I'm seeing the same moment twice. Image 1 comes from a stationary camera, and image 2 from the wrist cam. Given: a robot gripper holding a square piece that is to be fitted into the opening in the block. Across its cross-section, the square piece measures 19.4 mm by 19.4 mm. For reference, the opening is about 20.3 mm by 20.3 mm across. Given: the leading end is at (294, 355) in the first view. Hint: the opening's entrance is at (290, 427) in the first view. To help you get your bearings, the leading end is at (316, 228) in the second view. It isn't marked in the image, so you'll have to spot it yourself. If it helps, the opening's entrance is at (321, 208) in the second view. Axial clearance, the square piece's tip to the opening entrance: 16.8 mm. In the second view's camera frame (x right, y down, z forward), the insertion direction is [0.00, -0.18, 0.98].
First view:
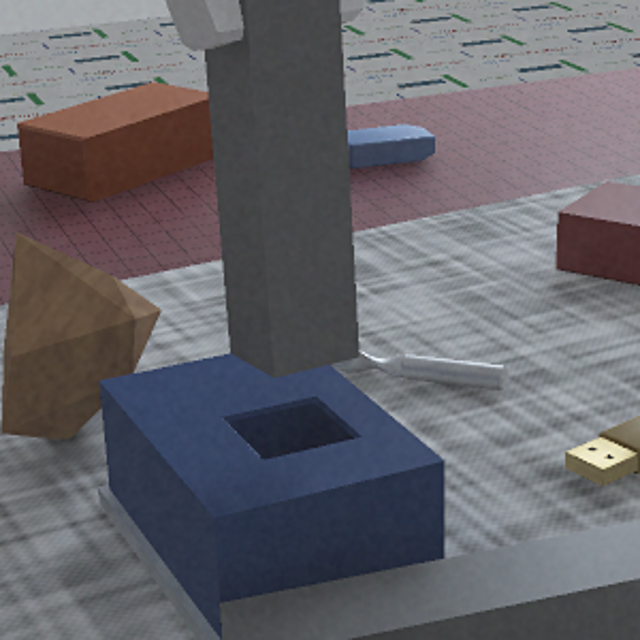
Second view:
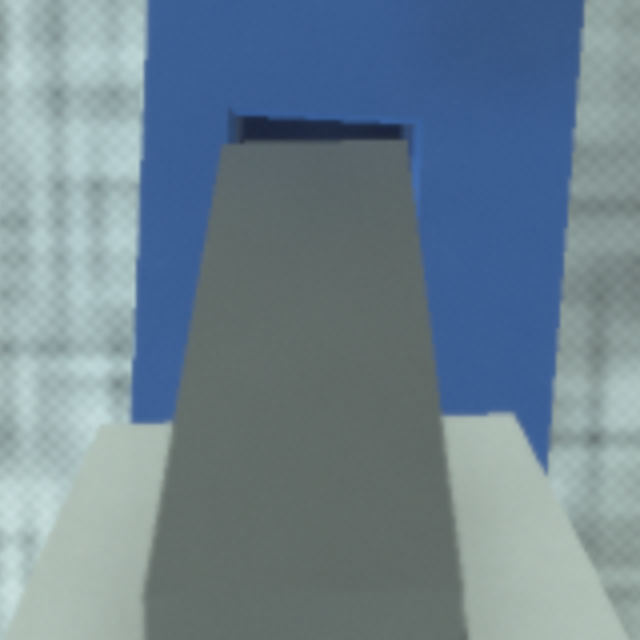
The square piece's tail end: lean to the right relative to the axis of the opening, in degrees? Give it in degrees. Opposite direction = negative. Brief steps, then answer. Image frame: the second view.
Leading end at (316, 228)
50 mm back along its center line: (312, 426)
If it were straight, that would be at (318, 374)
The difference has a component of 5.8 px to the left
At about 12.13 px/mm, that's 5.8 / 12.13 = 0.5 mm
Its tail end leans asin(0.5 / 50) = 1° that way, so its leading end points to the right
=> -1
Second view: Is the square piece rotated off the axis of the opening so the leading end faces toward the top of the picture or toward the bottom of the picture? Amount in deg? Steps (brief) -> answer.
Leading end at (316, 228)
50 mm back along its center line: (312, 426)
If it were straight, that would be at (318, 374)
The difference has a component of 52.2 px toward the bottom of the picture
At about 11.61 px/mm, that's 52.2 / 11.61 = 4.5 mm
Its tail end leans asin(4.5 / 50) = 5° that way, so its leading end points toward the top of the picture
=> 5° up
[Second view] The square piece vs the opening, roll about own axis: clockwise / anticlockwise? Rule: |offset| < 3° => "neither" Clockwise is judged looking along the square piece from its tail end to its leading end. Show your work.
Across its leading end, its midline runs from (225, 230) to (407, 227)
Matched to the opening, that would run from (225, 223) to (407, 233)
So it's rolled about 4° anticlockwise
=> Anticlockwise
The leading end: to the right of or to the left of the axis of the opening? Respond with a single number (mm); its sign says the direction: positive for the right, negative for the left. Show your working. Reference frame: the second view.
Leading end at (316, 228), opening at (321, 208)
Gap along the axis ≈ 16.8 mm
Pushed straight in, it lands at (316, 193)
Its miss has a component of 5.0 px to the left
Scale that way ≈ 8.75 px/mm
Offset = 5.0 / 8.75 = 0.6 mm
=> -0.6
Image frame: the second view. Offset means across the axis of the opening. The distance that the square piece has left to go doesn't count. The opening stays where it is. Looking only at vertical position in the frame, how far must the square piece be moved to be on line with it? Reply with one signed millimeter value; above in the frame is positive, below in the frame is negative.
-1.8 mm
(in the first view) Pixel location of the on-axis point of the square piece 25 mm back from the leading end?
(285, 235)
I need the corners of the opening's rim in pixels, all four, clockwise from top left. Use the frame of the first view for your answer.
(226, 418), (314, 398), (356, 436), (265, 457)
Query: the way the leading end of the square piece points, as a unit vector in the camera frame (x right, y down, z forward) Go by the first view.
[0.07, 0.93, 0.35]
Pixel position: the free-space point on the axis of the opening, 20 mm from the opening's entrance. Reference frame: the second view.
(322, 252)
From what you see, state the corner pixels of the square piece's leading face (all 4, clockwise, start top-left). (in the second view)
(222, 143), (406, 139), (408, 312), (228, 315)
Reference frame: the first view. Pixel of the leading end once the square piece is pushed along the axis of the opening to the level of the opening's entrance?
(297, 429)
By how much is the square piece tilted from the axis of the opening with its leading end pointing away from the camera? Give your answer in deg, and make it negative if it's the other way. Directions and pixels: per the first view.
-5
